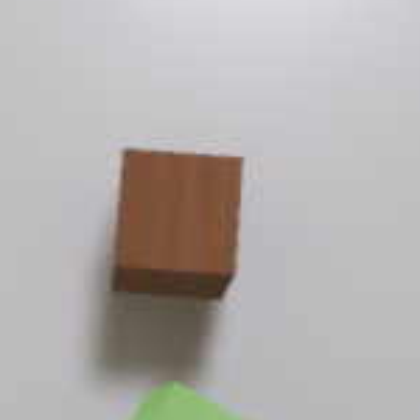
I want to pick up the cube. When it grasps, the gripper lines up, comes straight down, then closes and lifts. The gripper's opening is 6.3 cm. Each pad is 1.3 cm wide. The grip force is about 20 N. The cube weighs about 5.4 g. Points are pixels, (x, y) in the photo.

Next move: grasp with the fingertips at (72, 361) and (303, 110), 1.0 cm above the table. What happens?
It's held firmly, and lifts cleanly.
